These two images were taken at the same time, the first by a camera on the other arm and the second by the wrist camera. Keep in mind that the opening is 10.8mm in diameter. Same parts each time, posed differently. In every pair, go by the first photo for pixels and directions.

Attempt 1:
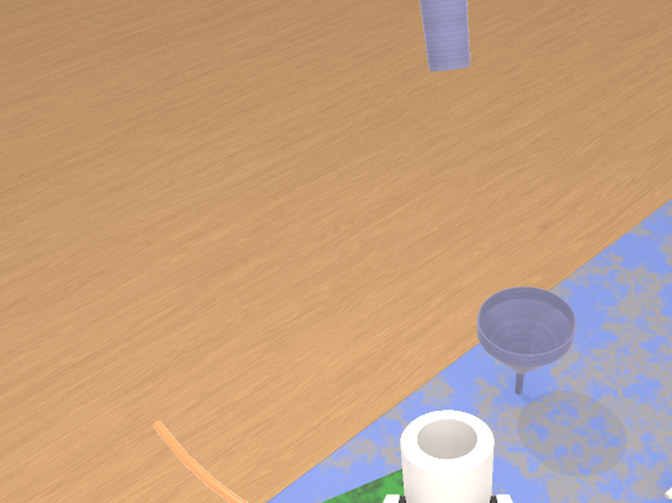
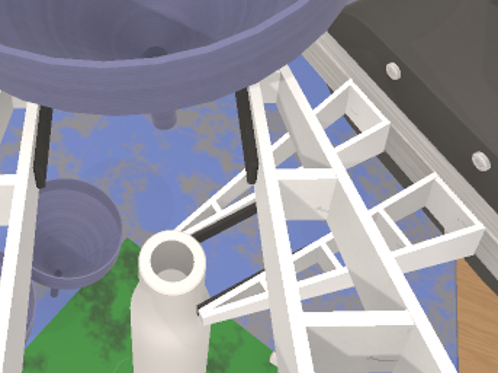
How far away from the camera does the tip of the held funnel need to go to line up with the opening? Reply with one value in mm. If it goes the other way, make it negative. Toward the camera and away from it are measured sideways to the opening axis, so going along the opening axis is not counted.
-2.0
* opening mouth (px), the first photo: (447, 438)
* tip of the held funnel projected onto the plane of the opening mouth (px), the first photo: (452, 430)

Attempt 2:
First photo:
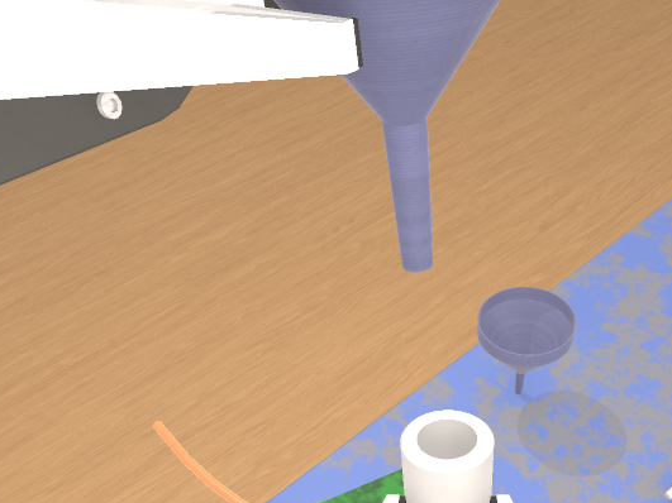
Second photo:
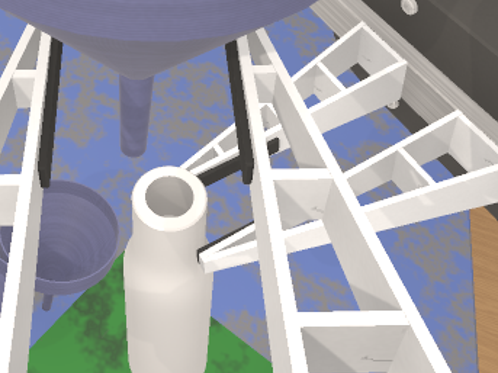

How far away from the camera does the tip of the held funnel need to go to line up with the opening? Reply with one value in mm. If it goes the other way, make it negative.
-10.4
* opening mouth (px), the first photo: (447, 438)
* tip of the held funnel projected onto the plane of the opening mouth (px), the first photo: (424, 402)

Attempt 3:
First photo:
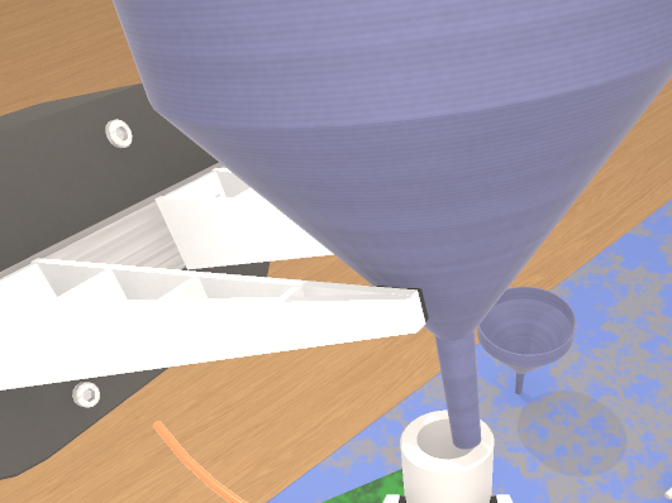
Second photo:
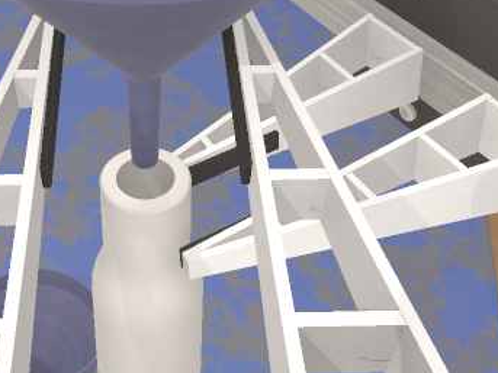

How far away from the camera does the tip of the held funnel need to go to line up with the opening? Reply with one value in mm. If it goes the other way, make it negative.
1.6
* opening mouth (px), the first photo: (447, 438)
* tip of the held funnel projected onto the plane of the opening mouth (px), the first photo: (466, 444)

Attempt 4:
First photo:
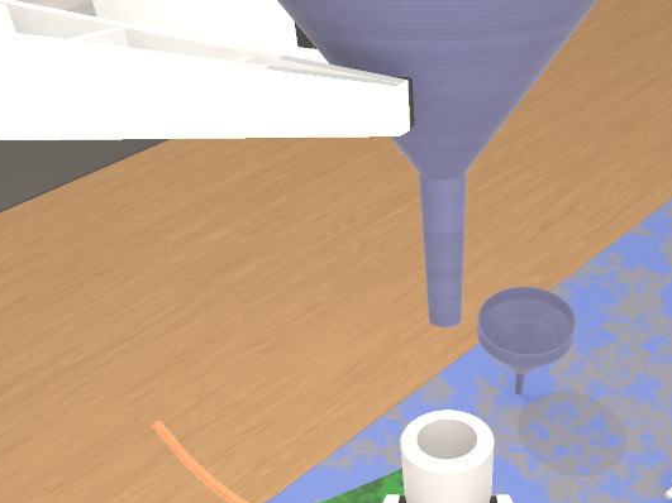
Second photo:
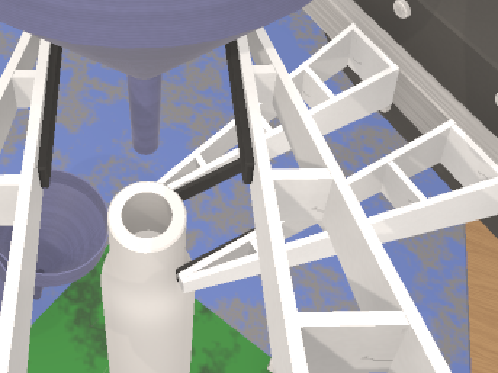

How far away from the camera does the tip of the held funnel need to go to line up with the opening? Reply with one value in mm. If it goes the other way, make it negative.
0.0
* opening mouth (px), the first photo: (447, 438)
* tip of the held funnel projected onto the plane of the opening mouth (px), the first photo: (447, 438)

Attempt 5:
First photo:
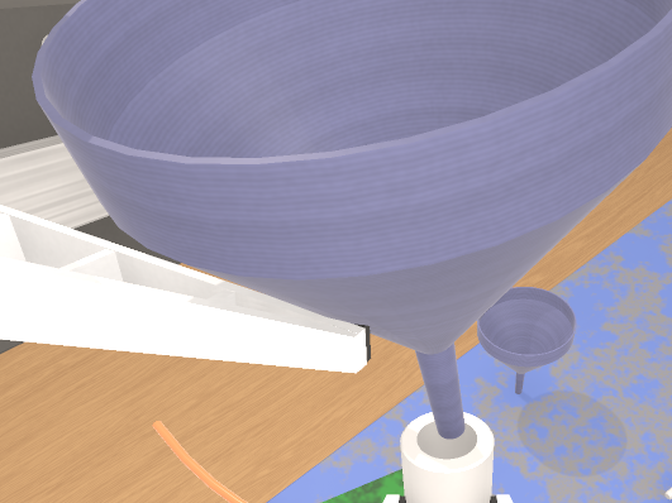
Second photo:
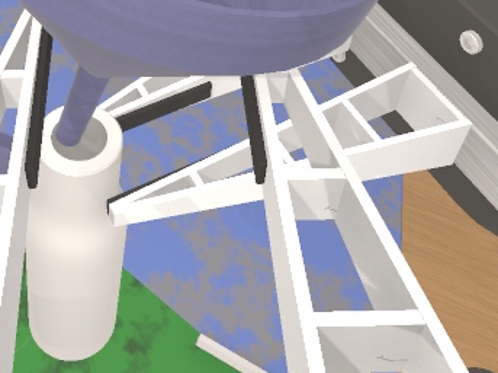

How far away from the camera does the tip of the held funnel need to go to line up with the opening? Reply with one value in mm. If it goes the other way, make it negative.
-2.0
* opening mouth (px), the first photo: (447, 438)
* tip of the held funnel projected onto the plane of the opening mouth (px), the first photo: (451, 431)
